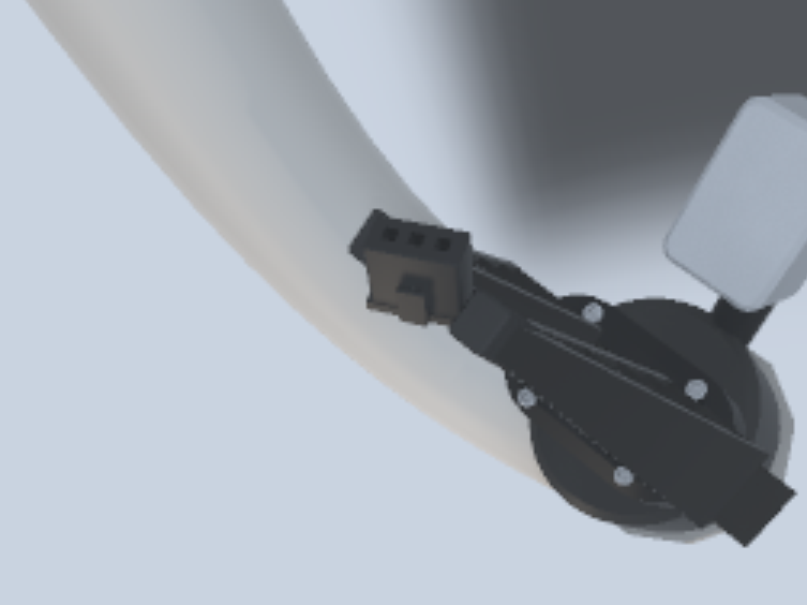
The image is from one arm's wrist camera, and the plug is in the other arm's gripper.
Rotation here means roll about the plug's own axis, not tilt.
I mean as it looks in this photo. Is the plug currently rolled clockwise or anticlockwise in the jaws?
anticlockwise
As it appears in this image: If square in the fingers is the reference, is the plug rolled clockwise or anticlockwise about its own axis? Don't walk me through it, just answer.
anticlockwise
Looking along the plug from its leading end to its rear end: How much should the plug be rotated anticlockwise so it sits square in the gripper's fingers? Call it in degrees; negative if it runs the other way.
-27
